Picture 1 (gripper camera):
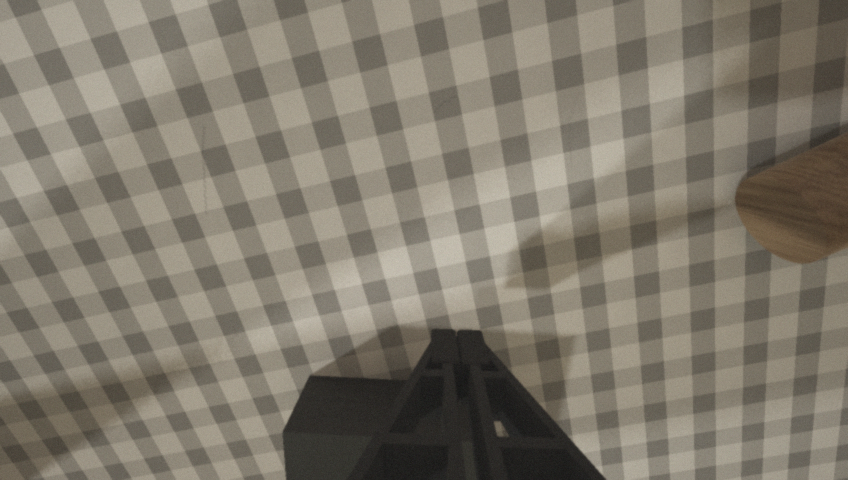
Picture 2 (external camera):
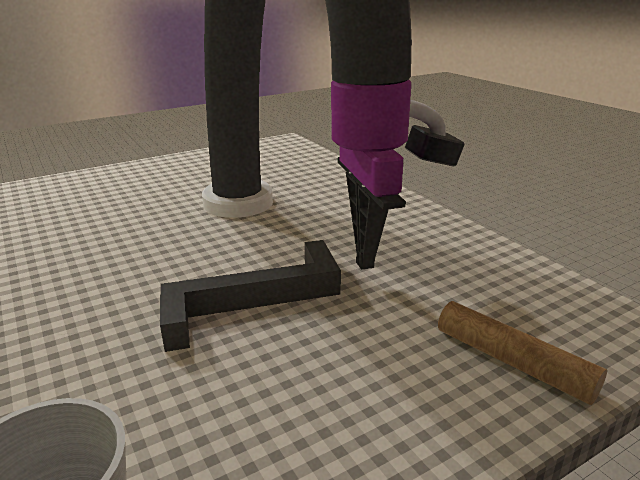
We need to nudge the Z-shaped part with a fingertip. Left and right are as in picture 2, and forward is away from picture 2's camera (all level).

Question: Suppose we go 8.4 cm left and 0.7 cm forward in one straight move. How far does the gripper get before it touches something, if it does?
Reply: About 2.2 cm
